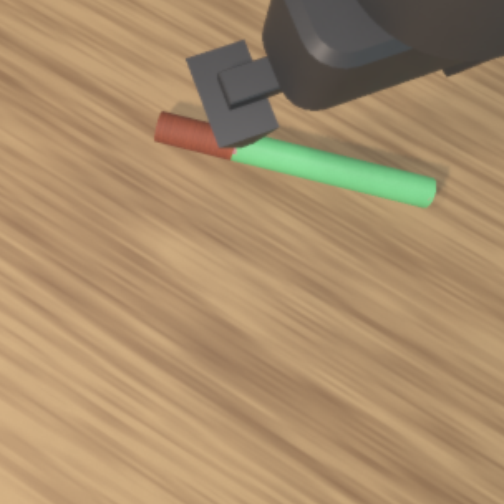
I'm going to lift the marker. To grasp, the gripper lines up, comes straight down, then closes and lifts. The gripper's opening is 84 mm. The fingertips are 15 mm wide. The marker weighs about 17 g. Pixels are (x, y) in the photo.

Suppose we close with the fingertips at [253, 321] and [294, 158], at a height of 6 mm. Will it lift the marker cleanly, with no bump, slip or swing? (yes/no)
no
